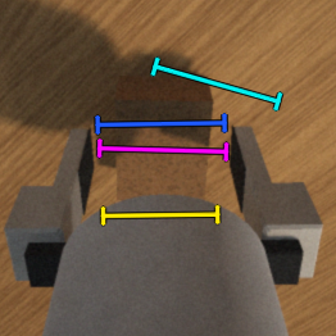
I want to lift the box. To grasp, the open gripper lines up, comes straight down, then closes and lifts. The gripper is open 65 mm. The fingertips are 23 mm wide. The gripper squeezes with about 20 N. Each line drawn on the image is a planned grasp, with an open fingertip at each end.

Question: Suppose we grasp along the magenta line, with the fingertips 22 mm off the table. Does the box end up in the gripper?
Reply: Yes
